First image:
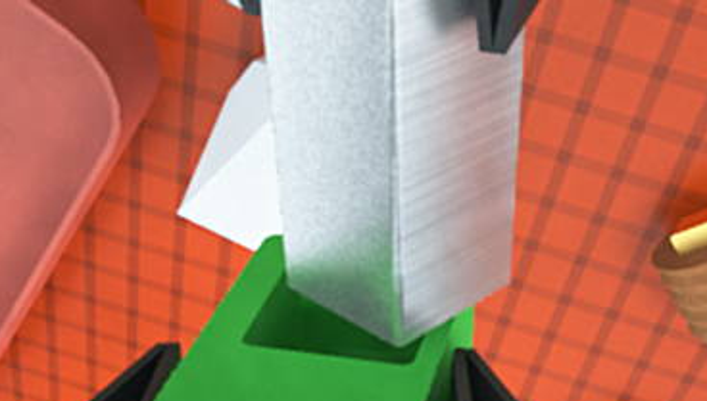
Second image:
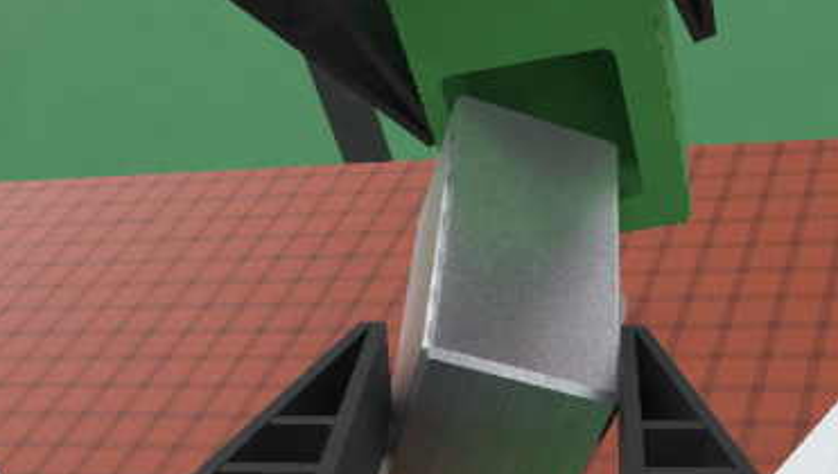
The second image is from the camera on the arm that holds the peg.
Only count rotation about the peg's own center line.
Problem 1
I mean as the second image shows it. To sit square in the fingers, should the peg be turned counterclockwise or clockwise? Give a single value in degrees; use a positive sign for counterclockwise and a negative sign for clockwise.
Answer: 19
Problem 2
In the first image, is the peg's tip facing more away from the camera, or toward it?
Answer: away
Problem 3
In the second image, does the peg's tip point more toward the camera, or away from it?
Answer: away
